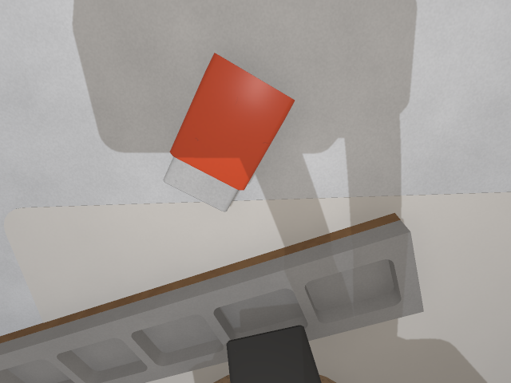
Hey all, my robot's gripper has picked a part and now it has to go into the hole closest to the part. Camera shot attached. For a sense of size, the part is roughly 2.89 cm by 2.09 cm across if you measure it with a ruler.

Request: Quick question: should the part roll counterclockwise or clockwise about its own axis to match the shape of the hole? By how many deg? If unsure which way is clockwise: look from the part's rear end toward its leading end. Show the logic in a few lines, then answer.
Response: Across its leading end, its midline runs from [231, 350] to [299, 335]
Matched to the hole, that would run from [233, 354] to [298, 331]
So it's rolled about 17° clockwise
So: 17 deg counterclockwise
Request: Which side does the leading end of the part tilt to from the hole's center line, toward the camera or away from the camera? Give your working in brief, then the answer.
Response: Leading end at [266, 343]
10 mm back along its center line: [271, 371]
If it were straight, that would be at [267, 369]
The difference has a component of 3.8 px away from the camera
At about 1.67 px/mm, that's 3.8 / 1.67 = 2.3 mm
Its rear end leans asin(2.3 / 10) = 13° that way, so its leading end points toward the camera
So: Toward
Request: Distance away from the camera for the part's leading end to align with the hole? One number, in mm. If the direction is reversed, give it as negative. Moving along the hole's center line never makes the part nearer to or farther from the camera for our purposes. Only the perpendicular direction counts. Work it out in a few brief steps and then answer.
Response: Leading end at [266, 343], hole at [261, 319]
Gap along the axis ≈ 6.5 mm
Pushed straight in, it lands at [265, 328]
Its miss has a component of 9.1 px away from the camera
Scale that way ≈ 1.67 px/mm
Offset = 9.1 / 1.67 = 5.4 mm
So: -5.4
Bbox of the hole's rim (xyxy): [210, 286, 309, 347]
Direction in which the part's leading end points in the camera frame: [-0.18, -0.63, 0.75]
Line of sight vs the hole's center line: 52 deg
